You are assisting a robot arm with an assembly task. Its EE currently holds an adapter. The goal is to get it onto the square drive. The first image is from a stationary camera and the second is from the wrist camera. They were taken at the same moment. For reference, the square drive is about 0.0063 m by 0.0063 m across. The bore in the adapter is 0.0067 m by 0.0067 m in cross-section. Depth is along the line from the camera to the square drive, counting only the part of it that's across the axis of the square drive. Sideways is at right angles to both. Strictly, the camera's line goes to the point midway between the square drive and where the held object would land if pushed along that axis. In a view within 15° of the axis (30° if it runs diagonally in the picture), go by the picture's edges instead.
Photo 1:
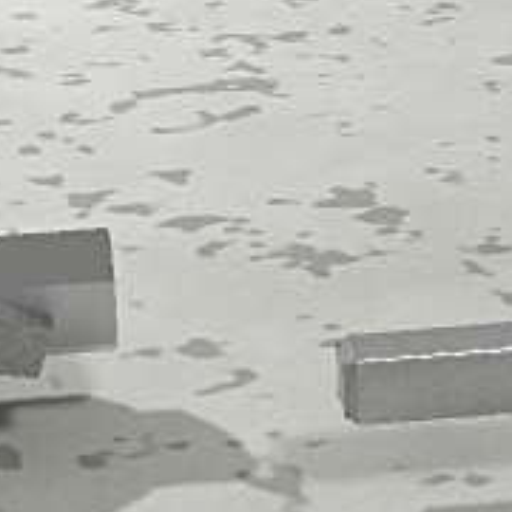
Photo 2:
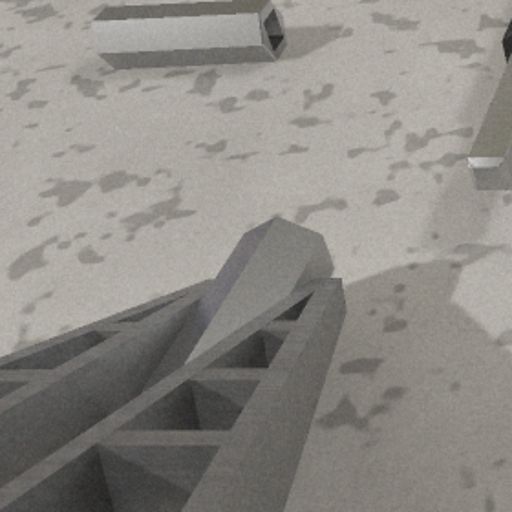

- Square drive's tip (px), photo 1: [340, 381]
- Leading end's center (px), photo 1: [113, 289]
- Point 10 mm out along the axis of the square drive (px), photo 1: [227, 390]
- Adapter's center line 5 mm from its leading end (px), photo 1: [61, 293]
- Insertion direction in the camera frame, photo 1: [0.99, -0.08, 0.06]
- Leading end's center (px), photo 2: [290, 250]
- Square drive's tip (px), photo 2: [488, 177]
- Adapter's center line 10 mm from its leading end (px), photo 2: [263, 297]
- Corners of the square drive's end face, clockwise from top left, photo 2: [468, 164], [501, 164], [508, 191], [475, 191]
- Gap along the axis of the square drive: 18.5 mm
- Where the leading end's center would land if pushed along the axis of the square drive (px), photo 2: [335, 174]
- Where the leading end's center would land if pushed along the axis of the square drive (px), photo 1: [303, 274]

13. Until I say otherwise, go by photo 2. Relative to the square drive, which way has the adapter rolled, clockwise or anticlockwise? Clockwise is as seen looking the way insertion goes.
Anticlockwise

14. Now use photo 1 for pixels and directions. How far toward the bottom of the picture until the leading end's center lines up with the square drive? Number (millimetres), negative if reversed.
10.1

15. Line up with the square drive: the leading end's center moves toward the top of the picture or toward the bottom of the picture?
Down
